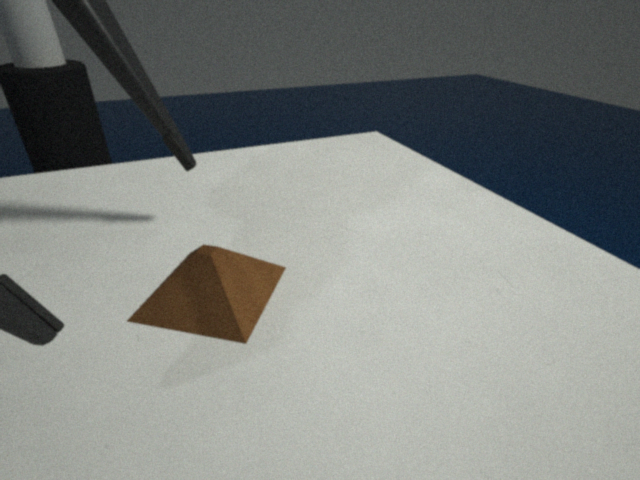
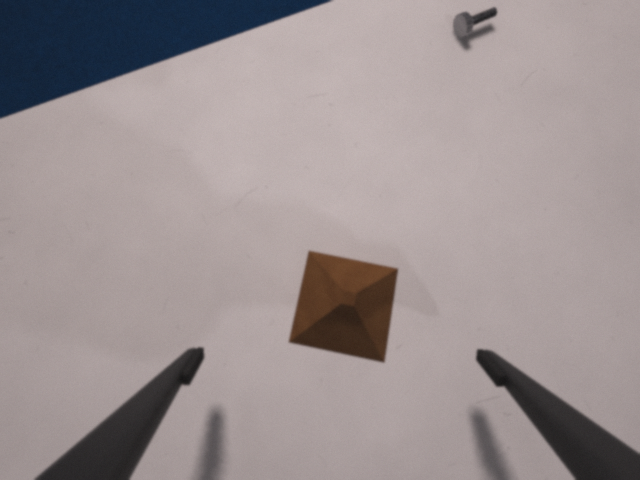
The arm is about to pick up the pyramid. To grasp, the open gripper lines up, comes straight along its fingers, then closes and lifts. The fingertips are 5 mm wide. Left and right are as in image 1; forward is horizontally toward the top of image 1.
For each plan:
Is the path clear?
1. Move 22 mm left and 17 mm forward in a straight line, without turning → Yes.
